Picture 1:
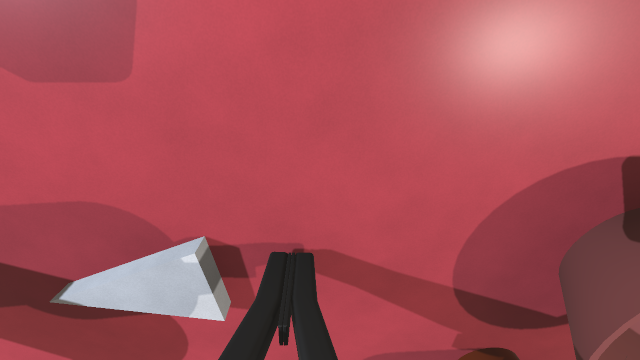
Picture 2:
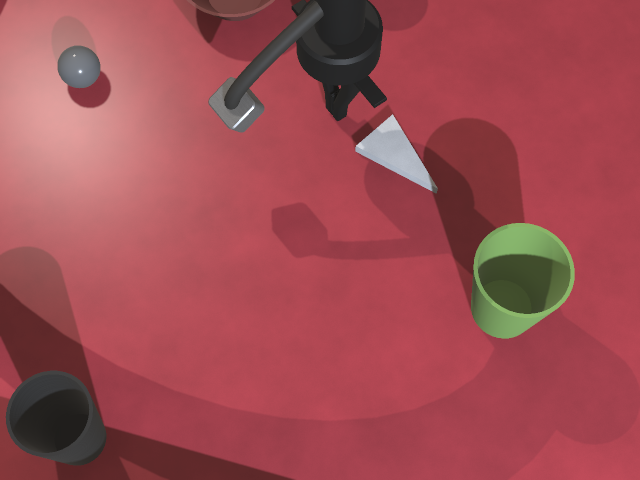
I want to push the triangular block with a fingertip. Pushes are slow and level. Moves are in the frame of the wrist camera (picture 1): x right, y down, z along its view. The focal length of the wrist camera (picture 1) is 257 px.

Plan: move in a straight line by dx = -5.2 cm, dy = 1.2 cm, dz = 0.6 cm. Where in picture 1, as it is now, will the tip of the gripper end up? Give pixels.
(196, 280)

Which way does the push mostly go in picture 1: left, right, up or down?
left

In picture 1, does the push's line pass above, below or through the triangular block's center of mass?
Through it

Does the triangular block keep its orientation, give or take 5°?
Yes

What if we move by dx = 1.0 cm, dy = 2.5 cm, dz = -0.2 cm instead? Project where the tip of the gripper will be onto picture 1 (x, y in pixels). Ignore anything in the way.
(311, 312)

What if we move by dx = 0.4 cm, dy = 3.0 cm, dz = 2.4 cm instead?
(302, 298)

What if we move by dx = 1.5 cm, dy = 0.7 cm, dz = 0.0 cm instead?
(321, 275)

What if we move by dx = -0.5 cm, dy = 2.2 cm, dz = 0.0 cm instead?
(281, 304)

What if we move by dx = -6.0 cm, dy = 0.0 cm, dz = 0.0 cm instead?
(174, 261)

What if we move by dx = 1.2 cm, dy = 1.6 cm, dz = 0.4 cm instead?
(316, 289)
